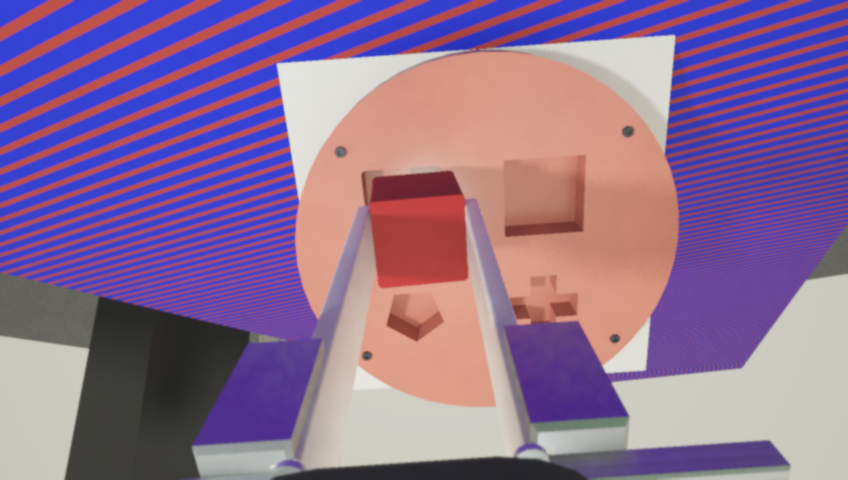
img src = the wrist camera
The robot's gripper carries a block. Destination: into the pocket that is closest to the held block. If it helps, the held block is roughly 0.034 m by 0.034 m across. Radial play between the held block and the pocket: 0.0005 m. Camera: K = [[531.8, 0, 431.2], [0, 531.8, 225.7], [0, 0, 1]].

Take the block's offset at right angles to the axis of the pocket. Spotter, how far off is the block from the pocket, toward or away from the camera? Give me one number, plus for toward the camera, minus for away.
+0.8 mm
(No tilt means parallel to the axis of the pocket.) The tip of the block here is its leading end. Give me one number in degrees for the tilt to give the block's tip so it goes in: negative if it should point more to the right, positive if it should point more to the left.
-3°
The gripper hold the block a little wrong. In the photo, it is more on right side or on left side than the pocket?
Right side
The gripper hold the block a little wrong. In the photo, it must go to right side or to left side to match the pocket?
Left side
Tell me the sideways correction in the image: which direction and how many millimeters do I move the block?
Left, 5.1 mm
